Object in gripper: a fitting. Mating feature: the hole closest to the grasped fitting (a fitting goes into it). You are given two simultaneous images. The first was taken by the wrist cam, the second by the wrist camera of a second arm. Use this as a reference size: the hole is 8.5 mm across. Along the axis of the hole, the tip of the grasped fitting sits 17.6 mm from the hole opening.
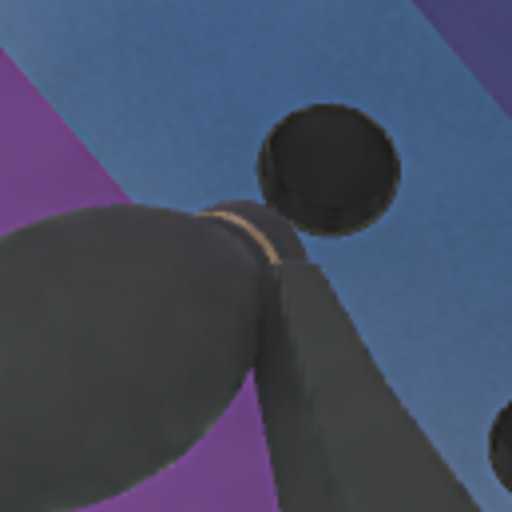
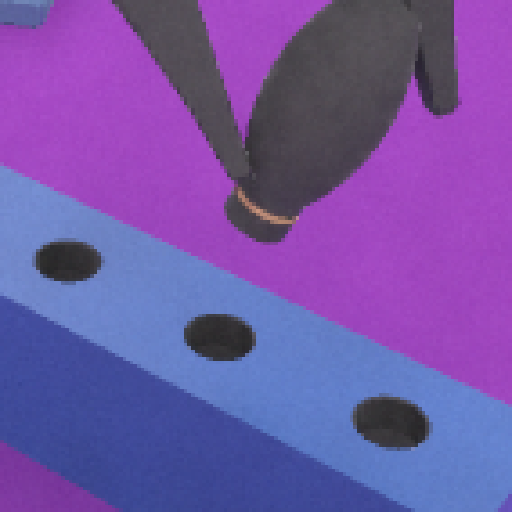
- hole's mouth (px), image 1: (327, 171)
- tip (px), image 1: (249, 265)
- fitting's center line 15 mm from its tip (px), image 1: (111, 338)
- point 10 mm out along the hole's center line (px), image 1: (312, 223)
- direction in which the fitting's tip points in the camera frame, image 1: [0.65, -0.28, 0.70]
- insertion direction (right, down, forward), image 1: [0.31, -0.37, 0.87]
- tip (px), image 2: (253, 221)
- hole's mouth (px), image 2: (219, 336)
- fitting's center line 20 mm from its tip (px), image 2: (335, 89)
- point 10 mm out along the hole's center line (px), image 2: (226, 274)
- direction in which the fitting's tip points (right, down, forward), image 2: [-0.38, 0.77, 0.51]
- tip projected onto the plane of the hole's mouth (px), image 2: (241, 333)
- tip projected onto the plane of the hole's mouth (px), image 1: (283, 170)
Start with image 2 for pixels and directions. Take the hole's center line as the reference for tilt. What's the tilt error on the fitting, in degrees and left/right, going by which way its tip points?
22.0° left
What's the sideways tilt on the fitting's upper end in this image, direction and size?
Right, 22.0°
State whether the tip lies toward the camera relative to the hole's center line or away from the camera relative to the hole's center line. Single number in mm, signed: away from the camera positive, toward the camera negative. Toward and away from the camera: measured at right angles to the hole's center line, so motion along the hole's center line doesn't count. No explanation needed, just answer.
+1.1
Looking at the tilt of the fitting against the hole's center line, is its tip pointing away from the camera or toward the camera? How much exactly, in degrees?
5.7 deg toward
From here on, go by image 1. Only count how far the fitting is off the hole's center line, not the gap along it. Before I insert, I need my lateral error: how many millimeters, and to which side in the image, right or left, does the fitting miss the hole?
2.7 mm, left
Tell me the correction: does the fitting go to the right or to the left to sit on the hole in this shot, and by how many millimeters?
To the right, 2.7 millimeters
